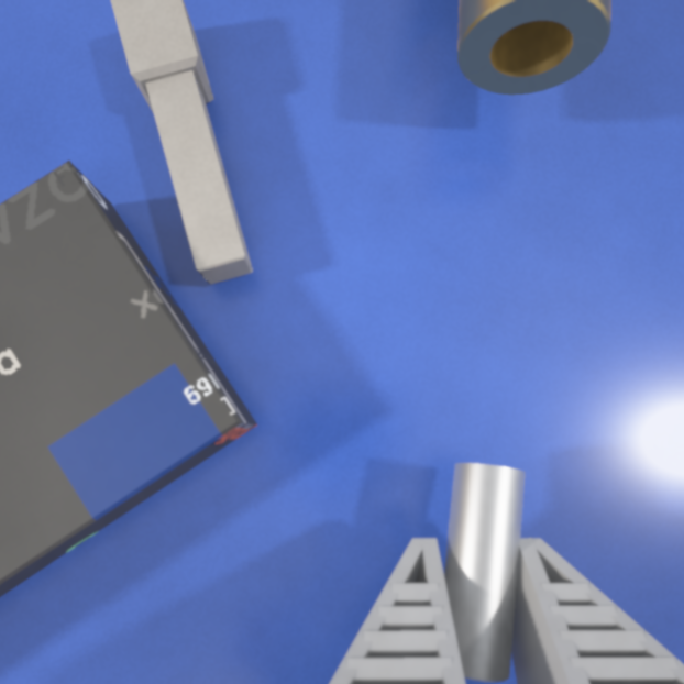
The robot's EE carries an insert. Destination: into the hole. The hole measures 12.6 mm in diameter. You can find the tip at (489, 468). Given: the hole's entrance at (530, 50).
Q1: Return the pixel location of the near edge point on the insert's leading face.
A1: (488, 464)

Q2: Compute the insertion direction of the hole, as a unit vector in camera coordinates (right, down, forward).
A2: [0.05, -1.00, 0.07]

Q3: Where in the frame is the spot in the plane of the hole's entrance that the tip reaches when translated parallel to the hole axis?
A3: (500, 77)

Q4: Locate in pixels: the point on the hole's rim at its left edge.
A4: (490, 57)

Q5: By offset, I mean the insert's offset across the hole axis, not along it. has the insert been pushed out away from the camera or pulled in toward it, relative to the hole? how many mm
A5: pushed out away from the camera, 5.4 mm

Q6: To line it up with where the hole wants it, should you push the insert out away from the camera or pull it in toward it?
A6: Pull in

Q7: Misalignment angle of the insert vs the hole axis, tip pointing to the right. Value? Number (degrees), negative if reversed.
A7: 3

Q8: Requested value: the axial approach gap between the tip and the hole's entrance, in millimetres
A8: 67.2

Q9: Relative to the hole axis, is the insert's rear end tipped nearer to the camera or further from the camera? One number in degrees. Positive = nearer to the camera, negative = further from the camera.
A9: 8

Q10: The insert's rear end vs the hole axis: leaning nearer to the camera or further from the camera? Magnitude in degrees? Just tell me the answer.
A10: 8 degrees nearer
